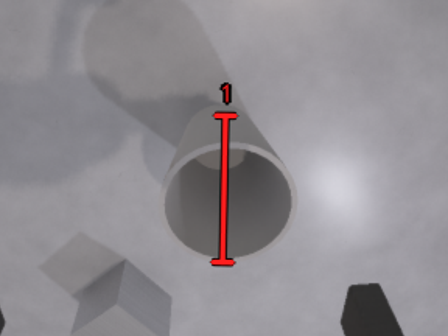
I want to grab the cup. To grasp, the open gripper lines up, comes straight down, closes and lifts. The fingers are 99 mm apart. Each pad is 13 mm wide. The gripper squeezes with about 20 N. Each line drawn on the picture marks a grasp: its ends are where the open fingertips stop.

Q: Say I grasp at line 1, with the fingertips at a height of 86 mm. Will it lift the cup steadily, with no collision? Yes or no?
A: Yes
